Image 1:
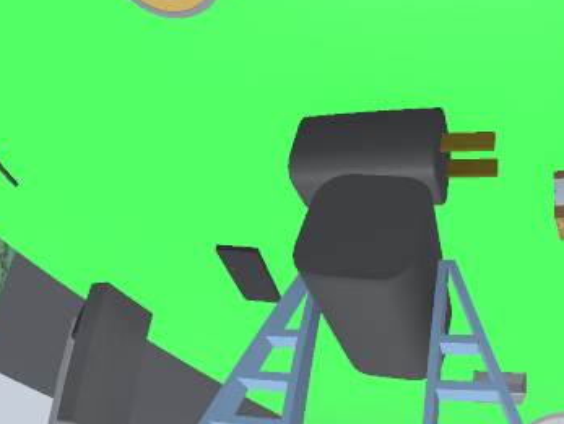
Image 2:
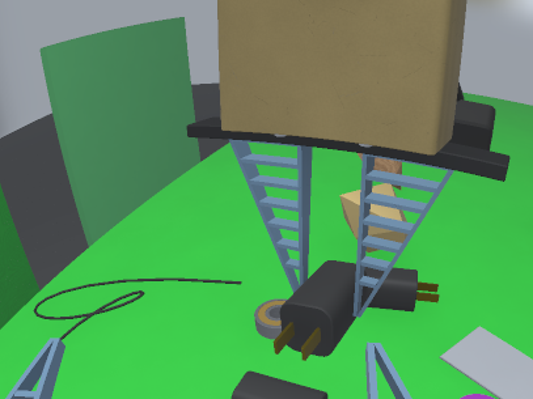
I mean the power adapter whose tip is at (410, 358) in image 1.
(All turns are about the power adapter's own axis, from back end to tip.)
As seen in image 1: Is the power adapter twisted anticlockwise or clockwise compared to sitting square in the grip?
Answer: clockwise
